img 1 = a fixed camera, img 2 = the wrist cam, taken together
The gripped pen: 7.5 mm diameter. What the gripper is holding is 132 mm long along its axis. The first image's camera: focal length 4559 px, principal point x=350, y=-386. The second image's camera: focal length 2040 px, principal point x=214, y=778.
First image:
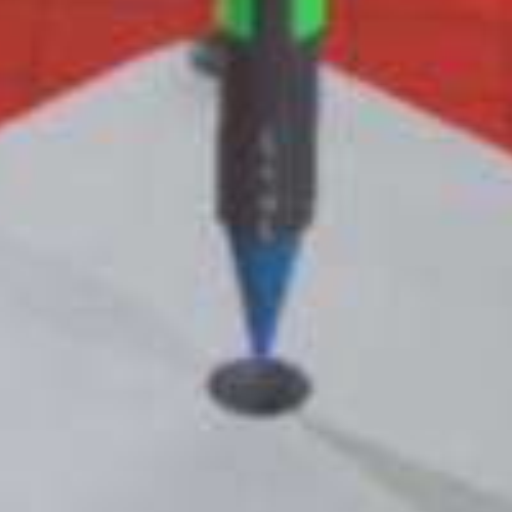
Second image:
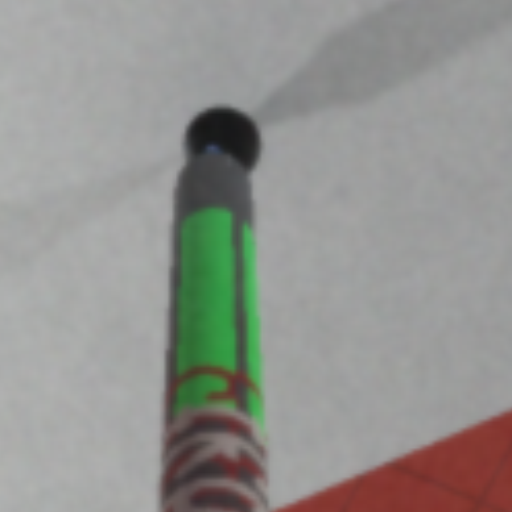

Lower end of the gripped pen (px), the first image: x=260, y=366
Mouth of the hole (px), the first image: x=259, y=386
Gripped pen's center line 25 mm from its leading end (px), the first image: x=268, y=77
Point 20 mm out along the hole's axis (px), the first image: x=268, y=158
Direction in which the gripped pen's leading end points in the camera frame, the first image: [-0.03, 0.91, 0.41]
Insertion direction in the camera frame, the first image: [-0.04, 0.91, 0.41]
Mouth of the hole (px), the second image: x=222, y=146
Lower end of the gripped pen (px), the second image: x=213, y=150
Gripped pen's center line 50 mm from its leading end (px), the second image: x=213, y=333
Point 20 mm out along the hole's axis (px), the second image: x=222, y=211
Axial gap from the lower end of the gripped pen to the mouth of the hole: 0.002 m
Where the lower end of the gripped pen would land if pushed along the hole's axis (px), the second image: x=213, y=143
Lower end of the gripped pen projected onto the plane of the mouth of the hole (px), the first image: x=259, y=393
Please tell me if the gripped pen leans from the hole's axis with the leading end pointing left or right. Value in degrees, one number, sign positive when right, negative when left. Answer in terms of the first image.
1
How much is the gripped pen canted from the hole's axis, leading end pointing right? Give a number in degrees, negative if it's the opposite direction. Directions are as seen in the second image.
0
